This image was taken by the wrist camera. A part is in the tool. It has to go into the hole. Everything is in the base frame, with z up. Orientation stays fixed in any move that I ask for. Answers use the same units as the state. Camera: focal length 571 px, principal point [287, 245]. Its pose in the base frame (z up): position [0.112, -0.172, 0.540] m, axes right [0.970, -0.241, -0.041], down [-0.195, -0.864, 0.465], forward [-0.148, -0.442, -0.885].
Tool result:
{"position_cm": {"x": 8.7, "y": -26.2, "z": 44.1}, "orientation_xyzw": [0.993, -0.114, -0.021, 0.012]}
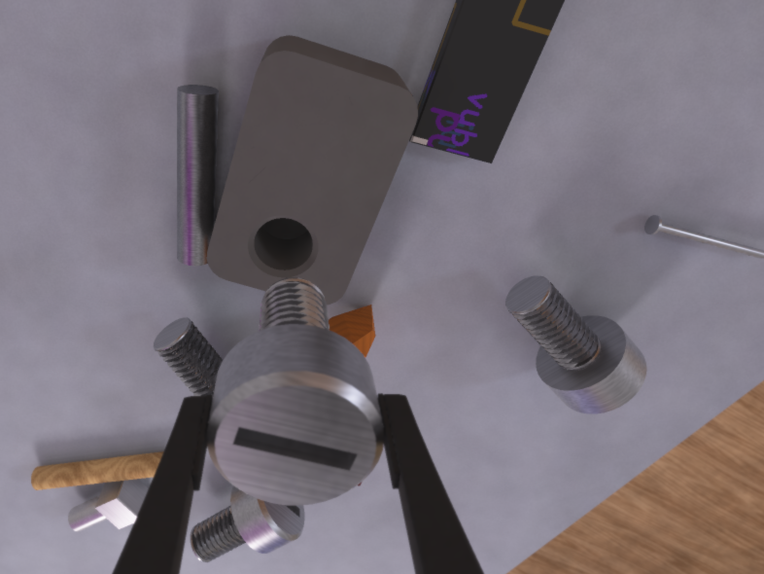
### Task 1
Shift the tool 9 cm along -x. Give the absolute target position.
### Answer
{"x": -0.3, "y": -26.2, "z": 44.1}
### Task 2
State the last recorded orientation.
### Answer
[0.993, -0.114, -0.021, 0.012]
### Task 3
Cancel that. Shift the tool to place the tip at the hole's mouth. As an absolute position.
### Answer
{"x": 8.2, "y": -26.1, "z": 40.4}
